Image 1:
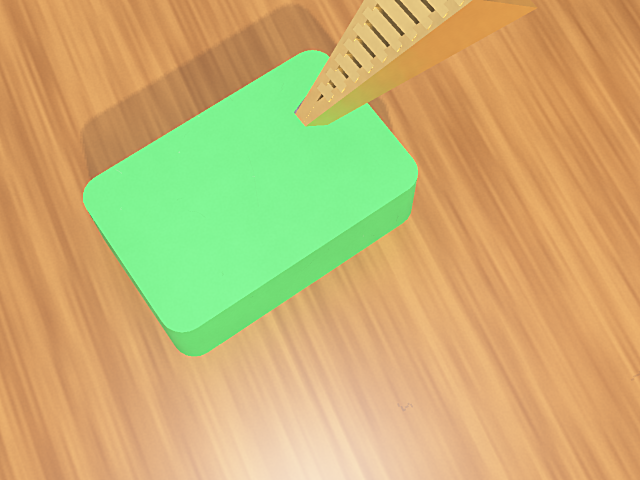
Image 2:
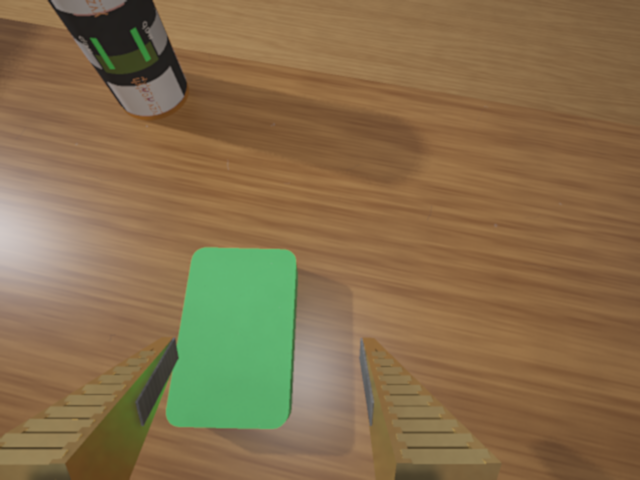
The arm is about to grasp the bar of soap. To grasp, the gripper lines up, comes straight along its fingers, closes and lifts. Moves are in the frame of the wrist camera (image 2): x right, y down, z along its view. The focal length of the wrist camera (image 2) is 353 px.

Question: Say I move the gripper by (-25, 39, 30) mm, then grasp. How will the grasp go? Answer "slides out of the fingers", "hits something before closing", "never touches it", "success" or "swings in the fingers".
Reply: slides out of the fingers

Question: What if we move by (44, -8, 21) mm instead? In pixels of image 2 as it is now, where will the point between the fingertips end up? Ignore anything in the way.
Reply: (377, 316)

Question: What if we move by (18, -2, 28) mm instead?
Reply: (316, 324)

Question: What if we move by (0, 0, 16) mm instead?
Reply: (274, 336)

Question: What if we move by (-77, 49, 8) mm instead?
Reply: (80, 463)
